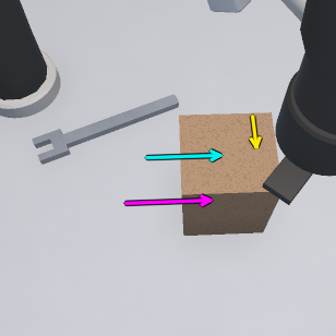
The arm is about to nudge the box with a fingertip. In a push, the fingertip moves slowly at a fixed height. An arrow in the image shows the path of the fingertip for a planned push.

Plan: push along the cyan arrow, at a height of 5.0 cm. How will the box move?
It slides, and turns clockwise by about 40° (seen from above).
